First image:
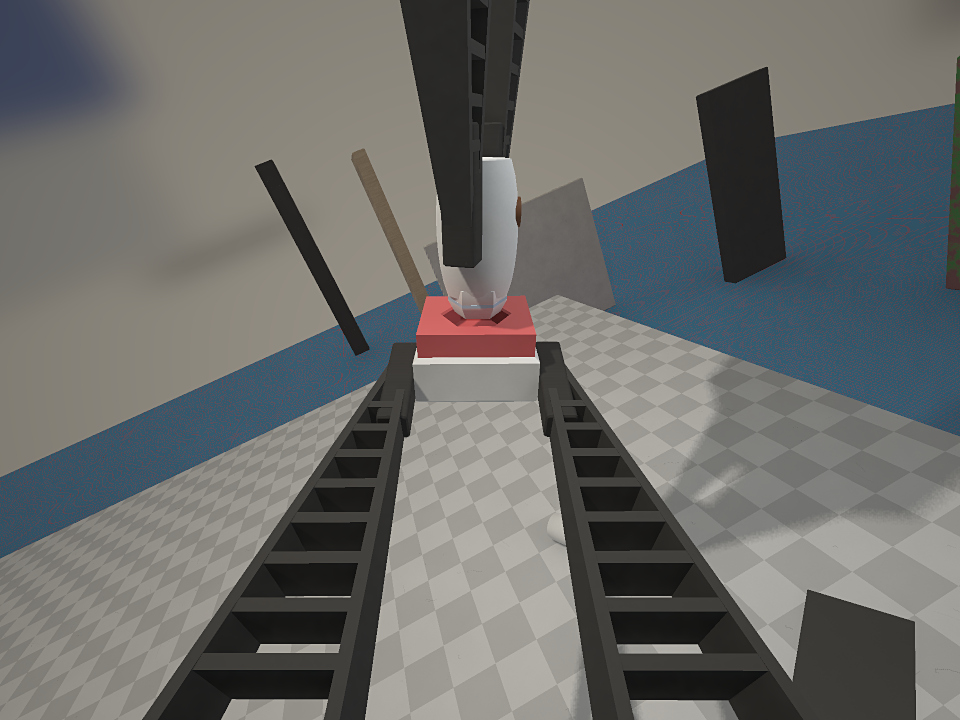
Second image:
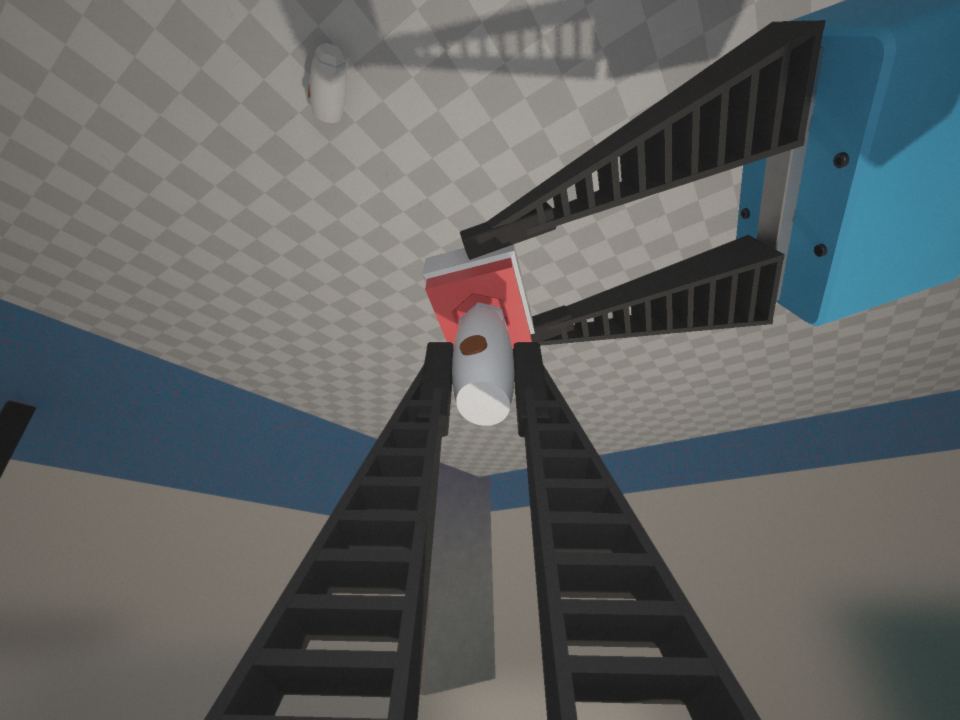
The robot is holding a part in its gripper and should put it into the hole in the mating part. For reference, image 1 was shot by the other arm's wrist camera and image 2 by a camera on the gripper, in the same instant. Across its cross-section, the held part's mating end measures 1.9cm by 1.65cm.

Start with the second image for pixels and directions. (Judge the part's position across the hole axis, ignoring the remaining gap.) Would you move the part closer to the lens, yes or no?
No

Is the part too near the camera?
Yes
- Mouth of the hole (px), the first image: (475, 313)
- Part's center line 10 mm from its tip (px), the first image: (477, 281)
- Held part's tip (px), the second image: (483, 318)
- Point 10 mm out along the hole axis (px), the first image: (475, 284)

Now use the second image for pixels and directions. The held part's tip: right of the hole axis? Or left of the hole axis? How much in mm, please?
1 mm right

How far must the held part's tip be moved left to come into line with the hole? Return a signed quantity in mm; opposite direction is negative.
1
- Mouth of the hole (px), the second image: (481, 318)
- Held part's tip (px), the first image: (477, 311)
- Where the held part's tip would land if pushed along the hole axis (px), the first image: (477, 314)

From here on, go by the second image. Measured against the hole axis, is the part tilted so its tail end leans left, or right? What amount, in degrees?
0°
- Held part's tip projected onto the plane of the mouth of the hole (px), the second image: (483, 316)
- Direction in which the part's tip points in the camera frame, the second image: [0.02, -0.64, 0.77]
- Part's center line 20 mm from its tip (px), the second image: (483, 351)
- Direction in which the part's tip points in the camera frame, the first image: [0.01, 0.88, 0.47]
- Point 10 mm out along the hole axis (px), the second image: (481, 333)

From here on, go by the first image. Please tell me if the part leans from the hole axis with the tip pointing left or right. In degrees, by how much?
0°

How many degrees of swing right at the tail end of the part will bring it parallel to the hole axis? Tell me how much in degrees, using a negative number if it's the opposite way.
0
